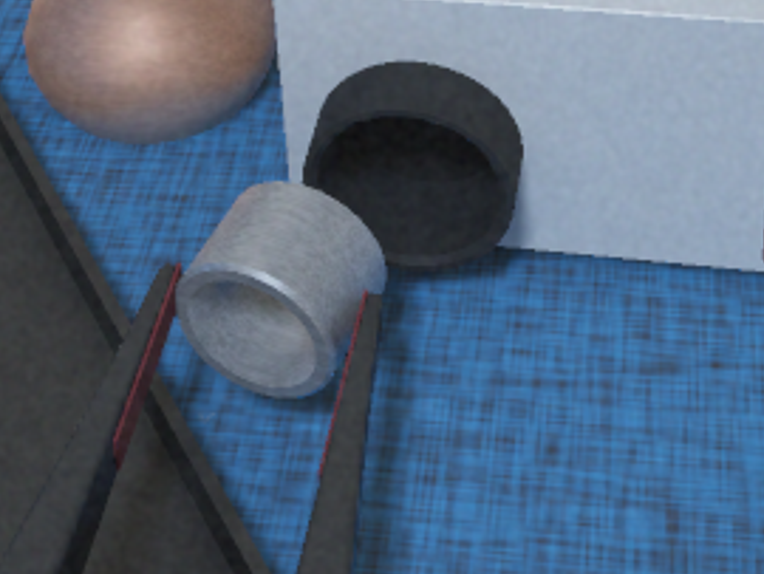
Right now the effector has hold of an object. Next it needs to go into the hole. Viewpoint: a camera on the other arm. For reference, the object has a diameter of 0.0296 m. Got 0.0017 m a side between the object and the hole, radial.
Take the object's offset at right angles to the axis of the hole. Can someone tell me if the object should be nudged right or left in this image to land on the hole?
It should be nudged right.
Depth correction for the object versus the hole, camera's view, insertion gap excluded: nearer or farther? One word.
nearer
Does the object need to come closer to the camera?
Yes.
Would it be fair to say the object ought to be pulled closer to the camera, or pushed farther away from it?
pulled
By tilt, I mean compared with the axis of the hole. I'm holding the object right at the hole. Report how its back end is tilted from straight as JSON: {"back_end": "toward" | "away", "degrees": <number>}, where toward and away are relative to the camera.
{"back_end": "away", "degrees": 3}
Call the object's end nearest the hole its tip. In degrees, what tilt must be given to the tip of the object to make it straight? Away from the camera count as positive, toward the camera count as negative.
+3°
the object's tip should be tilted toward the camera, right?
no
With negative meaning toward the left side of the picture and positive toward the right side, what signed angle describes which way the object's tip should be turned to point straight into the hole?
-13°
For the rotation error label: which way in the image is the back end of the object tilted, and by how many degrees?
Left, 13°
